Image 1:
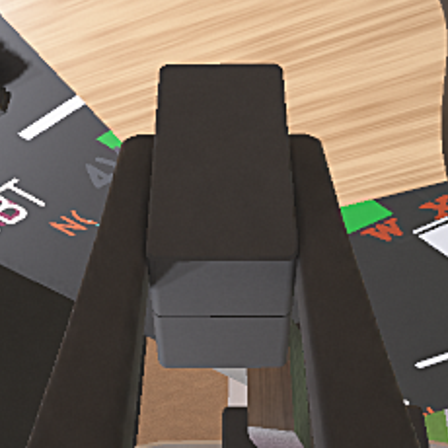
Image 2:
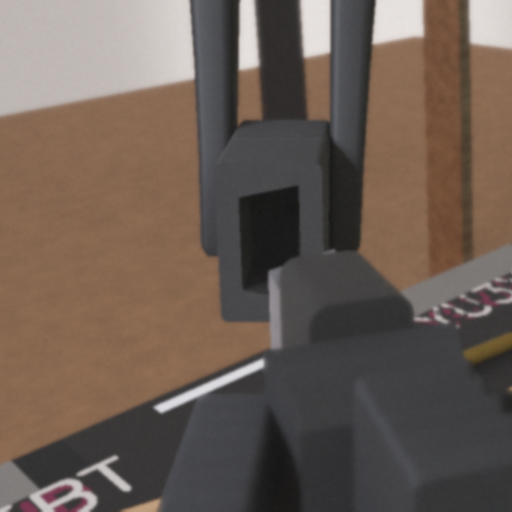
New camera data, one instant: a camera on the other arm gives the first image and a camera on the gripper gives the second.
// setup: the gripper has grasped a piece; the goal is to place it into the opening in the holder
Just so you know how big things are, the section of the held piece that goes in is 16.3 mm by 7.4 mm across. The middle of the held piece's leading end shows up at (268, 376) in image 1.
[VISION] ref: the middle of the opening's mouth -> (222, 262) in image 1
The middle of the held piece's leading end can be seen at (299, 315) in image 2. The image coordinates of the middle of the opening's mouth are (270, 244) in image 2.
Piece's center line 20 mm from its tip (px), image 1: (305, 428)
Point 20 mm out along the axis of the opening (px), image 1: (222, 335)
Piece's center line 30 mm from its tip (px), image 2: (382, 462)
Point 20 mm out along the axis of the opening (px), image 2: (250, 306)
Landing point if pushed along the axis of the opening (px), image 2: (317, 228)
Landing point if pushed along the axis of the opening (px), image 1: (275, 281)
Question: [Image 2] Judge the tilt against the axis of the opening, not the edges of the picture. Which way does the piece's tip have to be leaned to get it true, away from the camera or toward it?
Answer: Toward
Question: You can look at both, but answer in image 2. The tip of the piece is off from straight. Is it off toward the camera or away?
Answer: away
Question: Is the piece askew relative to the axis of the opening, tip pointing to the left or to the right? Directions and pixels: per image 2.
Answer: Left
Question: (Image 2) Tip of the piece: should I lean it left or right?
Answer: Right.
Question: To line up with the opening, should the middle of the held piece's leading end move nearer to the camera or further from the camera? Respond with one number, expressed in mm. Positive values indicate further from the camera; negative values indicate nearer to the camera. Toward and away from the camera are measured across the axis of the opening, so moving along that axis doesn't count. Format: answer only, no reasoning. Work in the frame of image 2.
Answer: 4.0
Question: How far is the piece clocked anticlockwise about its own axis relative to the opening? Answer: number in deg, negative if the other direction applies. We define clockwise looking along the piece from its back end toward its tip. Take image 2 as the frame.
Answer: 0
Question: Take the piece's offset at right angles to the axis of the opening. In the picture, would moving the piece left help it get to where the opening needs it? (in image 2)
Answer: Yes
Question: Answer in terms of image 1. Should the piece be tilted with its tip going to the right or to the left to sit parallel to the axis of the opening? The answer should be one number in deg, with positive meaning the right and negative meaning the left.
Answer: 19
